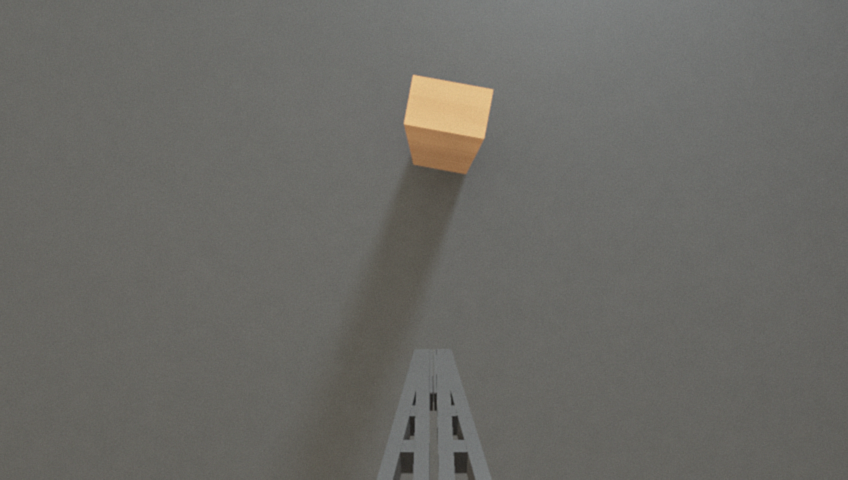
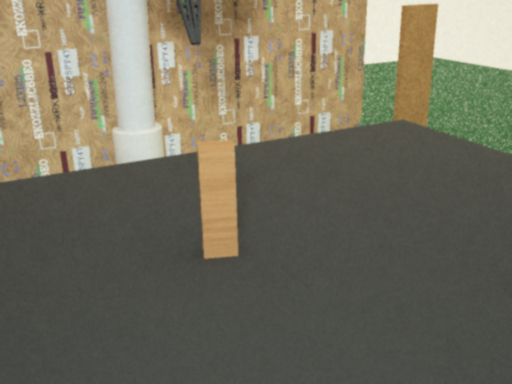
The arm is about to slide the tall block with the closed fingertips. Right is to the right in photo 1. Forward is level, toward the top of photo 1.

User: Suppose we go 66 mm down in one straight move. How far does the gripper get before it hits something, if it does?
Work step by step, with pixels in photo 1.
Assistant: Path of the gripper's tip: [432, 358] to [432, 321]
Height above the table: 209 mm to 143 mm
Nothing is in the way.
Answer: All the way
